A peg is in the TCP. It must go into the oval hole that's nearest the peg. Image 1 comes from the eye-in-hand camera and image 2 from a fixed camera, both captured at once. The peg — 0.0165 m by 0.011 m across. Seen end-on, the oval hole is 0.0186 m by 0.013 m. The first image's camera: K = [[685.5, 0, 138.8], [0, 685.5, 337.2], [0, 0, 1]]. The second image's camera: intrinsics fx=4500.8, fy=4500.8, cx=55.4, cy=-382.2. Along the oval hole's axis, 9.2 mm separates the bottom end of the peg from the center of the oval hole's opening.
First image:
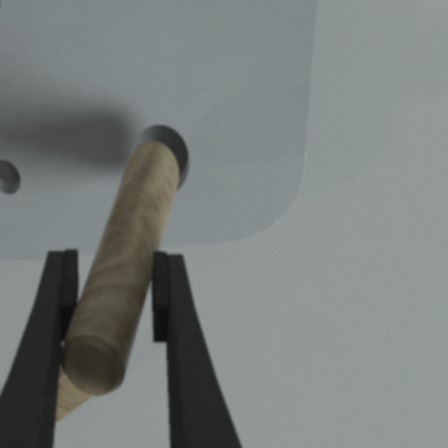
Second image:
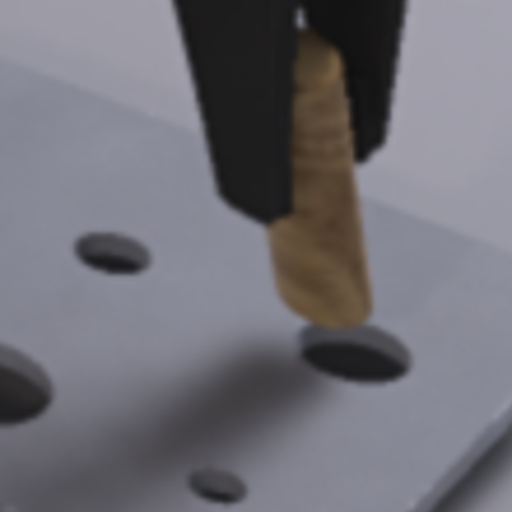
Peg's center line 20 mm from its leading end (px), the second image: x=311, y=206
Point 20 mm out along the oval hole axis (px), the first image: x=163, y=217
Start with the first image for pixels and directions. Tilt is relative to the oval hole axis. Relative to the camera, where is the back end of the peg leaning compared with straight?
Away from the camera
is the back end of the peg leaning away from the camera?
yes
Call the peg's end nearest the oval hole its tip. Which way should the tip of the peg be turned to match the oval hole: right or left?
Left
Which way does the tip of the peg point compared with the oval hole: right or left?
Right
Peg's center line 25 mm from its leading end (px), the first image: x=127, y=253
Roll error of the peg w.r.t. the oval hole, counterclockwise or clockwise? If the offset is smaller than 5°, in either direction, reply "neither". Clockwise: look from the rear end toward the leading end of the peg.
Clockwise
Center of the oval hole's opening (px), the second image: x=353, y=351
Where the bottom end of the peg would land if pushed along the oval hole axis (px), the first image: x=152, y=147
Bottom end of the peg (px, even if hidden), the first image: x=153, y=171
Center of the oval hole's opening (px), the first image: x=160, y=162
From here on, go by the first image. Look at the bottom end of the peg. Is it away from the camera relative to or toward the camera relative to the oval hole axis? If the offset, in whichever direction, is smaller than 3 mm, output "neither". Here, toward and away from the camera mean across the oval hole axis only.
Toward
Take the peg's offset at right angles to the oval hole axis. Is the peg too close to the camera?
Yes.
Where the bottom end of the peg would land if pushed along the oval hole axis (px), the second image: x=325, y=347
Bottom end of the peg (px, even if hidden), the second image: x=324, y=296
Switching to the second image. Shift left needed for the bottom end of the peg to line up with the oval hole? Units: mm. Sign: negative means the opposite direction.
-4.0
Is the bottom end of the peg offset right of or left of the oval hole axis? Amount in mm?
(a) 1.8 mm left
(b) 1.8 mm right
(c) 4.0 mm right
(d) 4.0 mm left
d
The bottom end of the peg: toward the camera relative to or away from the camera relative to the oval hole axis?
Away
